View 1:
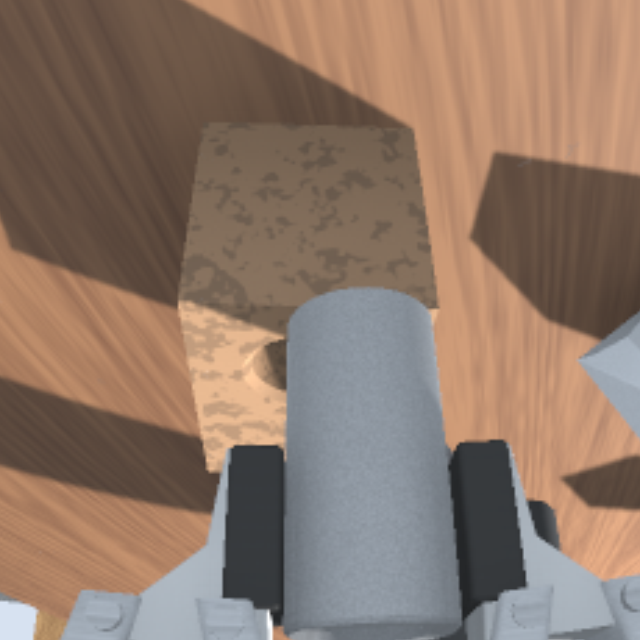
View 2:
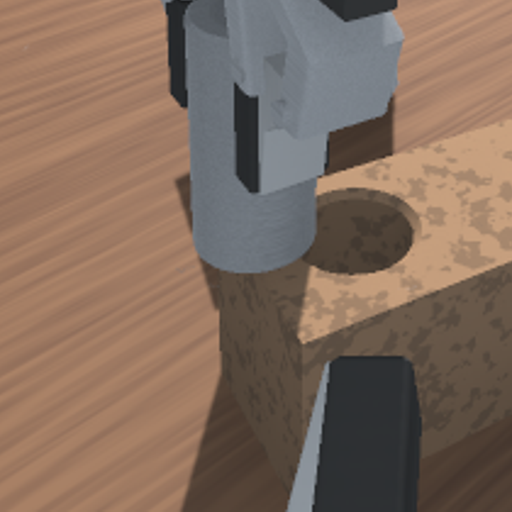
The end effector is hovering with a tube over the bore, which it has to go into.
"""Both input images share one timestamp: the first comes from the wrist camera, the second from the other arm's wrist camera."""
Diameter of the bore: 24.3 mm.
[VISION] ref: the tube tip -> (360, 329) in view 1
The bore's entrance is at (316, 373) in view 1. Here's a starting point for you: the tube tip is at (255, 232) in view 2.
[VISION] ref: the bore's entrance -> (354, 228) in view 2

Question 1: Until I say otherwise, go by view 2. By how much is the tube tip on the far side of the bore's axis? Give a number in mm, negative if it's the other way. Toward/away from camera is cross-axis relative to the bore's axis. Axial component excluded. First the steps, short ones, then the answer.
View 2: tip at (255, 232), bore at (354, 228)
View 1: tip at (360, 329), bore at (316, 373)
Let g be the gap along the axis, d the offset away from view 2's camera, and s the offset to the right in view 2
s ≈ -19.9 mm
In view 2 it looks -0.6 mm out along the axis: 0.78 g + 0.62 d + 0.03 s = -0.6
In view 1 it looks 7.2 mm across the axis (right is positive): 0.88 d - 0.47 s = 7.2
Solving: g = 1.9 mm, d = -2.4 mm
Answer: -2.4
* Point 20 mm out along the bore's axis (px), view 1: (317, 472)
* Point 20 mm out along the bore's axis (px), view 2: (357, 147)
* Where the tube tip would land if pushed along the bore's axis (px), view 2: (255, 241)
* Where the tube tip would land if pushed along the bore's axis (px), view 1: (359, 318)
